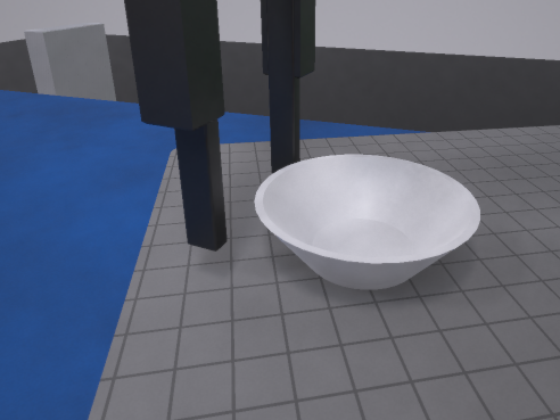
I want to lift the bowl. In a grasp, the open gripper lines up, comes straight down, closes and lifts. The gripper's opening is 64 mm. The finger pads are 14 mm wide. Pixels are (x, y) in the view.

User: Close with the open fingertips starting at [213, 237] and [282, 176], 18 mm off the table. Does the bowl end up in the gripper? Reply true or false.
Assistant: false
